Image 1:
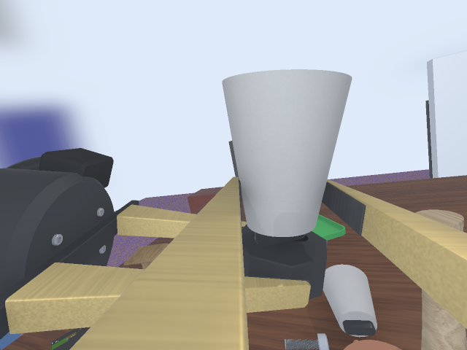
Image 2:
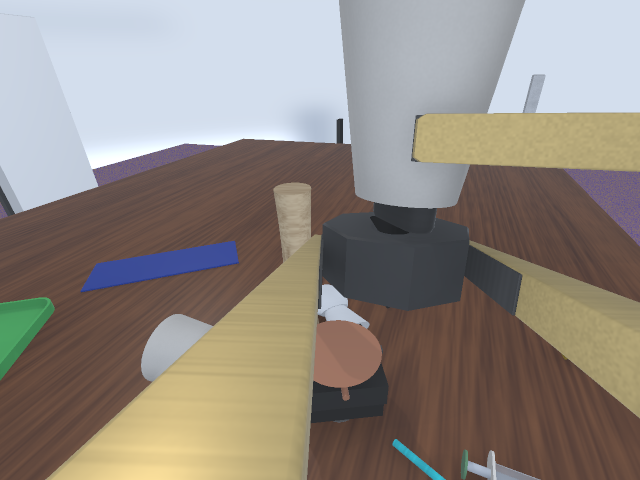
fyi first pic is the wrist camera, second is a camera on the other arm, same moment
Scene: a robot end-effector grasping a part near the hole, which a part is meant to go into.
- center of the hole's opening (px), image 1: (281, 236)
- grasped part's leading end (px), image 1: (280, 238)
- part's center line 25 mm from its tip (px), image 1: (281, 192)
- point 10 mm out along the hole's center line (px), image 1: (282, 219)
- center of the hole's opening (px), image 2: (387, 223)
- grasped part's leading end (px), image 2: (400, 221)
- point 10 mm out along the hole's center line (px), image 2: (390, 194)
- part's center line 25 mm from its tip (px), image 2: (408, 145)
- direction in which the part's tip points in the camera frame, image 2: [-0.03, 0.95, 0.31]
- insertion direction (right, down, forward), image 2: [-0.02, 0.96, 0.27]
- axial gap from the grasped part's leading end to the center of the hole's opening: 1 mm
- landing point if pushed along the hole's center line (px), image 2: (400, 224)
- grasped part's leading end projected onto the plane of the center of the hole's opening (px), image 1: (280, 240)
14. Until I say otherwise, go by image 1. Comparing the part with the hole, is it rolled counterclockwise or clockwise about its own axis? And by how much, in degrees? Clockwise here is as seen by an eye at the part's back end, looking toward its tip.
20 degrees counterclockwise
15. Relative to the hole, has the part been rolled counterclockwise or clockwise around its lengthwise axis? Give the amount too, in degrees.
20 degrees counterclockwise
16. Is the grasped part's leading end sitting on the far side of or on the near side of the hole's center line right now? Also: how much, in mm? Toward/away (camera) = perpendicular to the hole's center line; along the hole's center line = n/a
4 mm to the near side
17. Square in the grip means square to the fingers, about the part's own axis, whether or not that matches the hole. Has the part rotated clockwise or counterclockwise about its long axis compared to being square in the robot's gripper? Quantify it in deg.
20 degrees counterclockwise
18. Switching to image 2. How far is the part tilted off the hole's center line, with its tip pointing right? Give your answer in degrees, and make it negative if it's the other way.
-1
